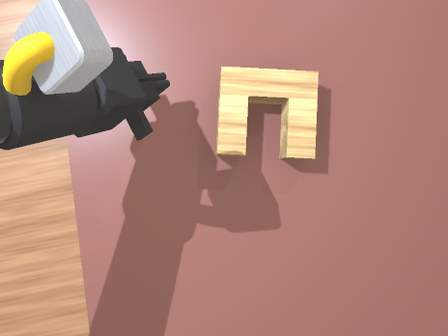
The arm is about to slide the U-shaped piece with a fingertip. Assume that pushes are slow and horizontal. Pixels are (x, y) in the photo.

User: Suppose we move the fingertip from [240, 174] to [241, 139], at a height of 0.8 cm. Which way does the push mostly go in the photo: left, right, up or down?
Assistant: up

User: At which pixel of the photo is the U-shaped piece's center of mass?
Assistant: [265, 109]

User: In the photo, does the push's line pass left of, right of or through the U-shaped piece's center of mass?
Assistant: Left of it

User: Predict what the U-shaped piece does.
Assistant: It slides, and turns clockwise by about 15° (seen from above).
